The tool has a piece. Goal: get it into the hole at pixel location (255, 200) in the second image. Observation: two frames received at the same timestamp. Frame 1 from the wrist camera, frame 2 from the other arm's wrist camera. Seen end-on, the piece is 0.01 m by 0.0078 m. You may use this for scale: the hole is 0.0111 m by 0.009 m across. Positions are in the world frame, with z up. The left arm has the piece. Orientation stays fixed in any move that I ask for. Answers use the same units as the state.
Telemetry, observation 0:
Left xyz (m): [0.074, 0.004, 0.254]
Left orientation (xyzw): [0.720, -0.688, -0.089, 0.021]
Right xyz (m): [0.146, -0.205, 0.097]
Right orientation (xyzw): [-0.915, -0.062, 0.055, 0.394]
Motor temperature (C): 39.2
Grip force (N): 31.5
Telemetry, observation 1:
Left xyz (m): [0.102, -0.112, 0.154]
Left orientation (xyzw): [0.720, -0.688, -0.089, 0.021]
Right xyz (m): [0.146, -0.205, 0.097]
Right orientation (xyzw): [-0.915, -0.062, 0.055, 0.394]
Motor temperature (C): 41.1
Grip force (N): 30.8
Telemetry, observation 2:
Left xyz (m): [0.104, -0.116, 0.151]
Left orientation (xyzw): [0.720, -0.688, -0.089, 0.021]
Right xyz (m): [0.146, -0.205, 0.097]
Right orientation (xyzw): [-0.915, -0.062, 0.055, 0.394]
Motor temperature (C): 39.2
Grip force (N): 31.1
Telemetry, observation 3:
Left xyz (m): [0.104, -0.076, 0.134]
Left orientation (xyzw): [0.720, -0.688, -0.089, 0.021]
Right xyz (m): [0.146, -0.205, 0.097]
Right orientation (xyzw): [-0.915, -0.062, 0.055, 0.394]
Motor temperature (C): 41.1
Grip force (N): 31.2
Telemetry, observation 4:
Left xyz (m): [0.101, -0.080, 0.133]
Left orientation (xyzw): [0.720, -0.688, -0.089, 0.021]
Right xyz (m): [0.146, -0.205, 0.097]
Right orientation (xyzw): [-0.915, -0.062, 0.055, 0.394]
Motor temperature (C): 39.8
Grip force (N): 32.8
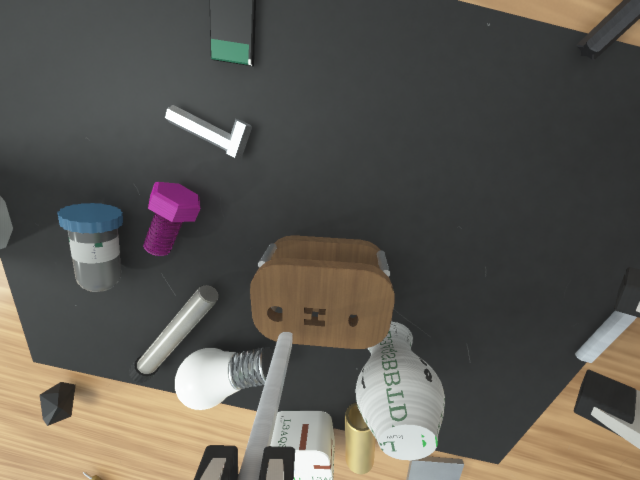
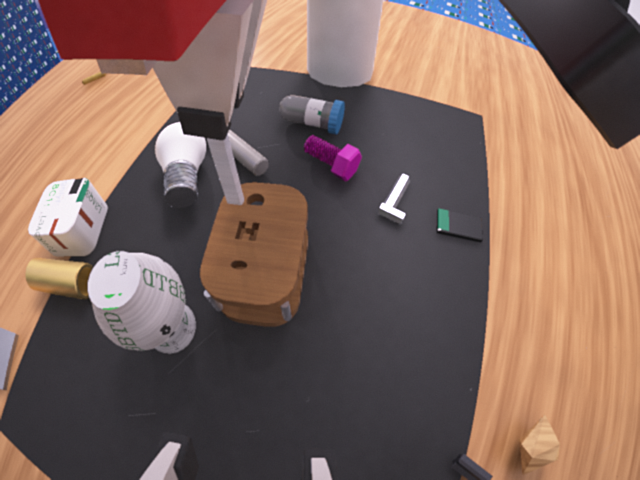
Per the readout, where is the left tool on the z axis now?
0.133 m
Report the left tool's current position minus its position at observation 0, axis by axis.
[0.027, -0.084, -0.121]
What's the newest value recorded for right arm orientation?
[-0.915, -0.062, 0.055, 0.394]
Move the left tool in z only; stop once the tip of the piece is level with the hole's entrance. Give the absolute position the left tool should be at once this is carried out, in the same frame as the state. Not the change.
[0.101, -0.080, 0.124]
